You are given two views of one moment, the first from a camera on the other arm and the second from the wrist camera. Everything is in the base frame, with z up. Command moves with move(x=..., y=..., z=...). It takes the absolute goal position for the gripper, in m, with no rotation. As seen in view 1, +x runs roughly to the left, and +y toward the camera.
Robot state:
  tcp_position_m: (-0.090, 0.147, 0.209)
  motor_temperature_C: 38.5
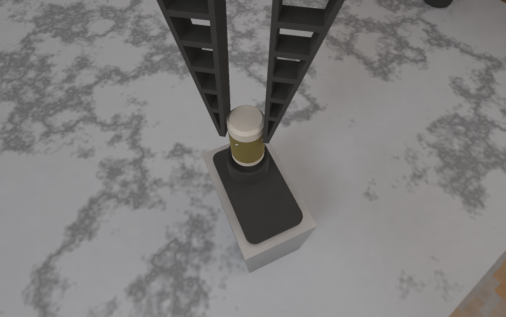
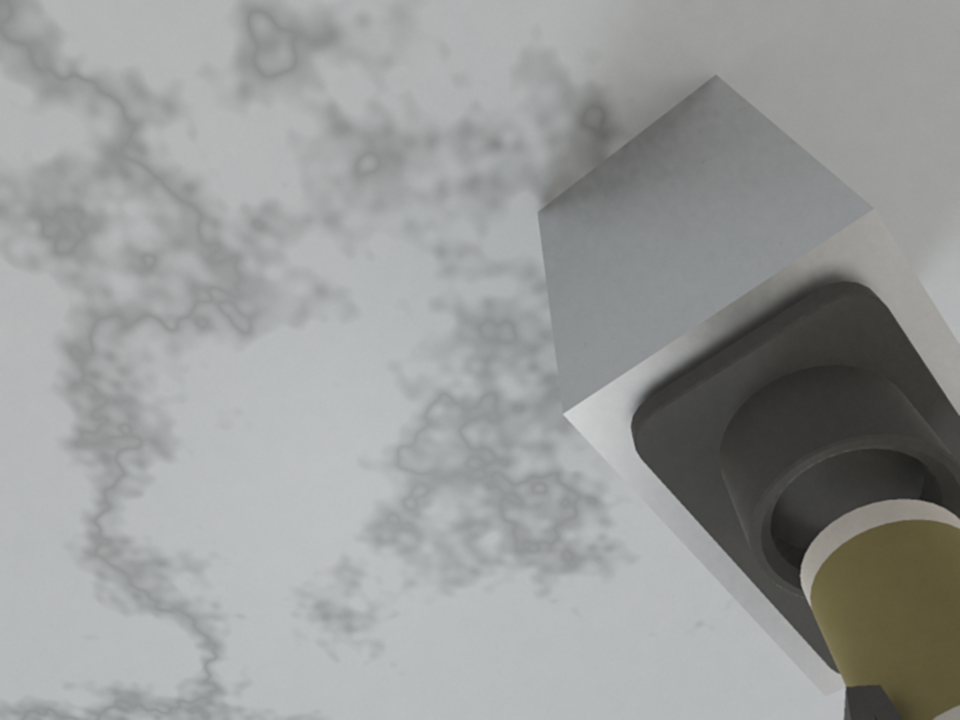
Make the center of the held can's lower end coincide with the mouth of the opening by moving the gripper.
move(x=-0.090, y=0.146, z=0.204)
